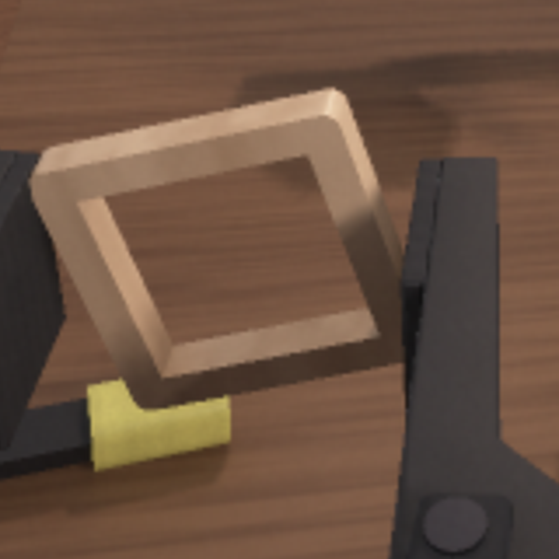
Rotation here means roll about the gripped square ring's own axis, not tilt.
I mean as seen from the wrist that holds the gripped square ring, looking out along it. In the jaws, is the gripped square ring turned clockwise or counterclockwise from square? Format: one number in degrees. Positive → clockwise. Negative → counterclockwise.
-15
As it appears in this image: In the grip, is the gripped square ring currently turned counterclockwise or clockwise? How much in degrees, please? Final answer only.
15° counterclockwise
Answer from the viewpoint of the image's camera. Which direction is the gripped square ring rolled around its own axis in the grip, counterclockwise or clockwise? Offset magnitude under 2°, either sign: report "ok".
Counterclockwise
